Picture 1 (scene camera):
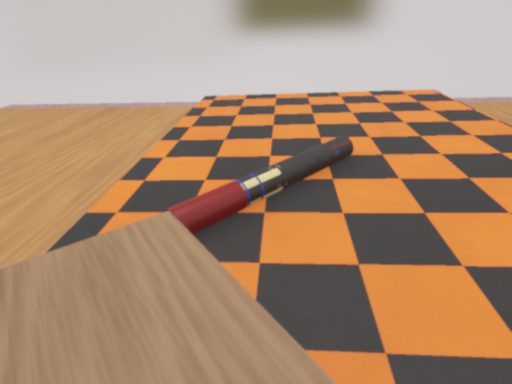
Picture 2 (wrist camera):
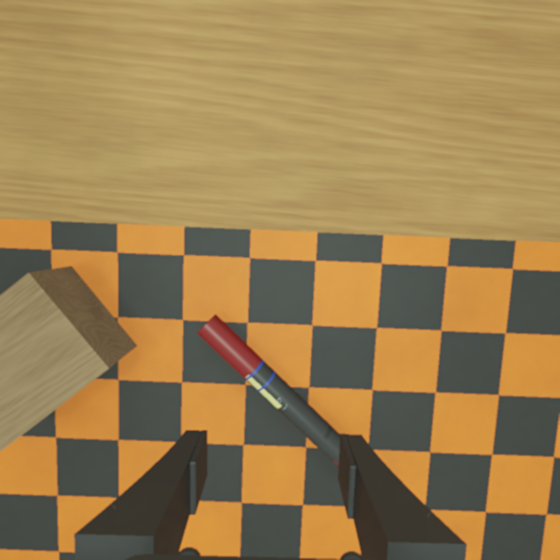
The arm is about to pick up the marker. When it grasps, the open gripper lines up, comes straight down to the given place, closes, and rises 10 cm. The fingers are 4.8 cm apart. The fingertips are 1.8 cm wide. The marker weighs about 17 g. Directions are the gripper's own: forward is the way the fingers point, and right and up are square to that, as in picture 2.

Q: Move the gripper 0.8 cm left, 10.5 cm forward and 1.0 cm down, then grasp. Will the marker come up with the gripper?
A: Yes.

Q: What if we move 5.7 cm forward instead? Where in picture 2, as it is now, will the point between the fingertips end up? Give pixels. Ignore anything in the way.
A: (275, 392)

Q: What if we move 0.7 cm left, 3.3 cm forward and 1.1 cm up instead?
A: (259, 390)

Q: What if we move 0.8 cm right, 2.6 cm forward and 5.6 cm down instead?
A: (289, 540)
